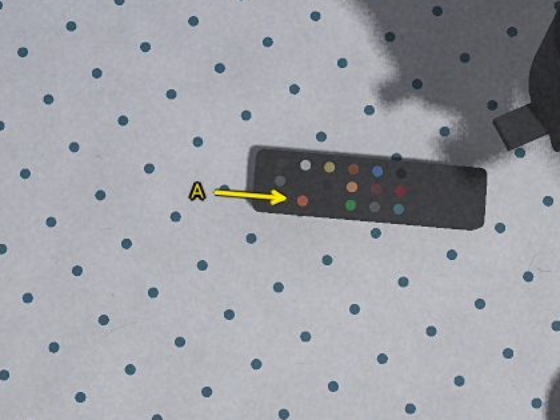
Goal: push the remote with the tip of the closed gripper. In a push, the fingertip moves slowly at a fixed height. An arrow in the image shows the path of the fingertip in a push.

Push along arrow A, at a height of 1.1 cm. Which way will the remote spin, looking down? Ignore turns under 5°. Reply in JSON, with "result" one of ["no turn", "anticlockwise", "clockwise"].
{"result": "no turn"}
